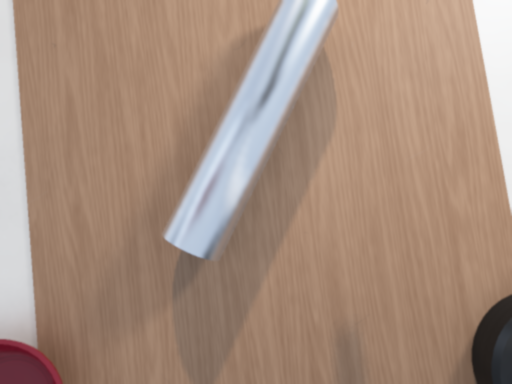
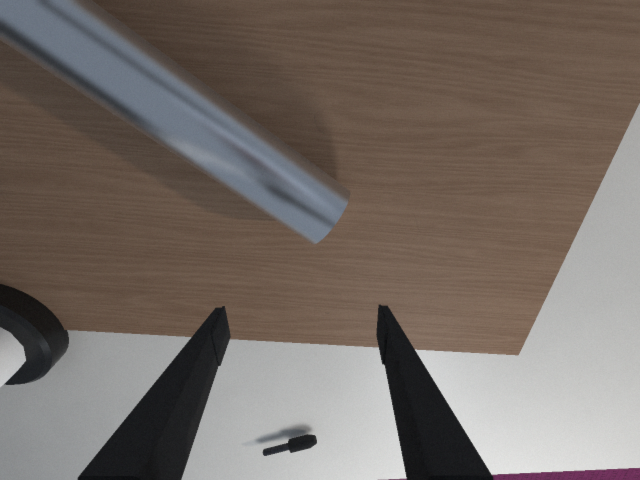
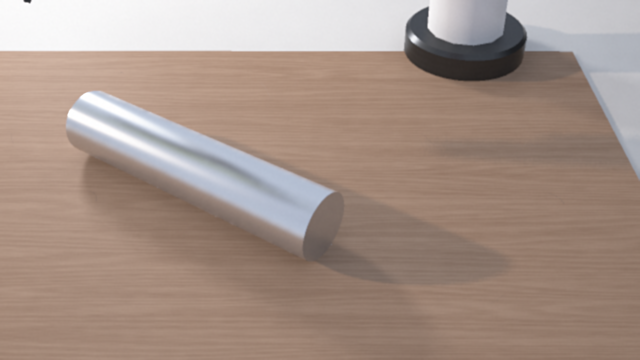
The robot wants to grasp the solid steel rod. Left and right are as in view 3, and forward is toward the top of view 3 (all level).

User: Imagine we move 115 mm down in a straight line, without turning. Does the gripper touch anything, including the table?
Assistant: Yes
